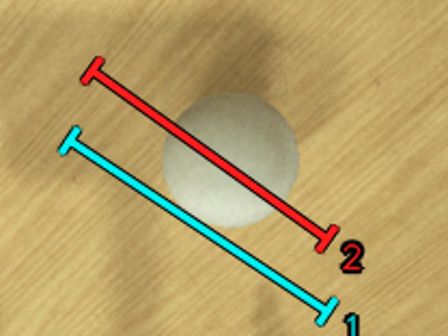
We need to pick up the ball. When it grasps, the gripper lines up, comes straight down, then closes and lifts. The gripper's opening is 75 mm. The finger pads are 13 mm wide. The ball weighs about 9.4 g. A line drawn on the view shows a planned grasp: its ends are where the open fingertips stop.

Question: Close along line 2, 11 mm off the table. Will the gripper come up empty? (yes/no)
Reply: no
